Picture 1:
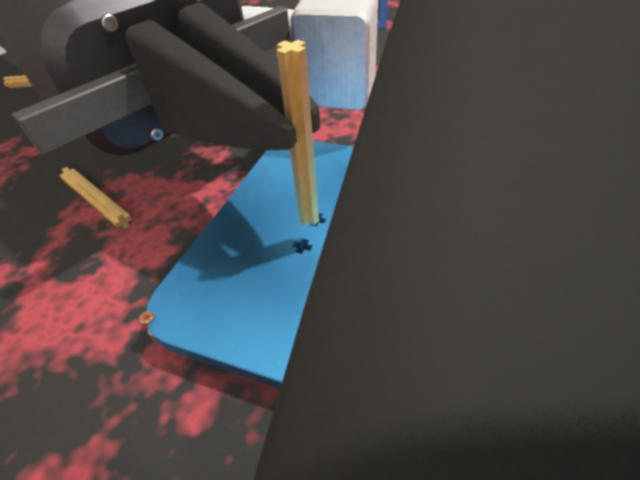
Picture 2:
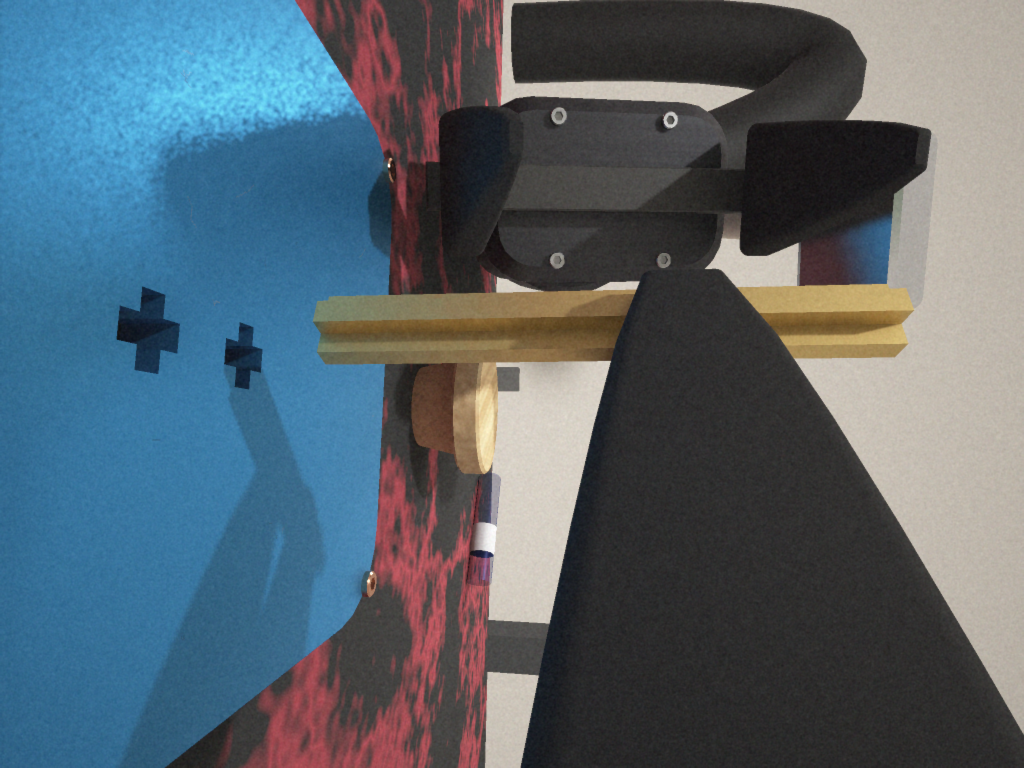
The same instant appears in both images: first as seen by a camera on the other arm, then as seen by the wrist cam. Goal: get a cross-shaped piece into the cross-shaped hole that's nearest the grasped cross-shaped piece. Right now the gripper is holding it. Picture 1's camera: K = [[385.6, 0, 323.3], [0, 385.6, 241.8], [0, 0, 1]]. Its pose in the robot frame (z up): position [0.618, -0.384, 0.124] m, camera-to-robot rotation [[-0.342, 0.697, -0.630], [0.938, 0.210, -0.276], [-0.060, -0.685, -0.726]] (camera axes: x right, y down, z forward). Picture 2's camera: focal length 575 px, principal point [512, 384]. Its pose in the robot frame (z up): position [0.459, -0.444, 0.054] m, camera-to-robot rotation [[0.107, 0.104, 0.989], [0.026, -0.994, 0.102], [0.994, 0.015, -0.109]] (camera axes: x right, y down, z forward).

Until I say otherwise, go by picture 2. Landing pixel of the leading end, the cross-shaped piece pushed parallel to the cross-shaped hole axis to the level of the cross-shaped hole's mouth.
[228, 329]

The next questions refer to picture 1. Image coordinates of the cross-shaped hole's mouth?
[302, 246]

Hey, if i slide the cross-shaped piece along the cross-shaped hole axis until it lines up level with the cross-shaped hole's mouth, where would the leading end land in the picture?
[311, 240]

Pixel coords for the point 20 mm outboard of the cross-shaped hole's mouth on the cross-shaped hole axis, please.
[296, 208]

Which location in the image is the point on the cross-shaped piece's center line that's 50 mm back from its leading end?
[295, 91]

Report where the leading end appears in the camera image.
[308, 218]

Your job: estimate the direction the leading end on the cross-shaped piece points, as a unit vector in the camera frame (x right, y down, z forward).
[0.04, 0.66, 0.75]

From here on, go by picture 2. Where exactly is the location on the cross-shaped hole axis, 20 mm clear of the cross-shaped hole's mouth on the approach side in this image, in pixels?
[401, 357]

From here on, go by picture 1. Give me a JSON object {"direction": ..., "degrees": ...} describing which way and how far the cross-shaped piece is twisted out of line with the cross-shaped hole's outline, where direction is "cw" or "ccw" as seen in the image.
{"direction": "cw", "degrees": 22}

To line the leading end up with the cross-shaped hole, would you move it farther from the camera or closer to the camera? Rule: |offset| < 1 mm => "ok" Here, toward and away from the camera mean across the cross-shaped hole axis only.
Closer

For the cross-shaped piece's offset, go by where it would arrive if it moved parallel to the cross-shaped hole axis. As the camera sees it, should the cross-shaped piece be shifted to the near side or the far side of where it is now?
the near side

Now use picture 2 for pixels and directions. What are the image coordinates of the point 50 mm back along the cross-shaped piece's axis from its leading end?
[773, 322]

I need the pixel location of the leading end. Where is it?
[327, 330]

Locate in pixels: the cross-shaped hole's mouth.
[244, 356]

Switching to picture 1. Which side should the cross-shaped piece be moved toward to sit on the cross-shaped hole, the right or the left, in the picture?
left

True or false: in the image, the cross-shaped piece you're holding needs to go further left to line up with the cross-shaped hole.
True

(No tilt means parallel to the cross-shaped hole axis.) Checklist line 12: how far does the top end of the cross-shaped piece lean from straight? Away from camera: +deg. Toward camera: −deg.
-2°

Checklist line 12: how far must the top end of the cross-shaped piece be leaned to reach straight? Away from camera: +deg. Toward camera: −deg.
2°

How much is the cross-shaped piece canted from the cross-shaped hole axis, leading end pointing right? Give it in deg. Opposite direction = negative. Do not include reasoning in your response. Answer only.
-1

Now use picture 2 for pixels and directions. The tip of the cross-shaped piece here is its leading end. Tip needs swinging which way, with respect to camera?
Away from the camera.
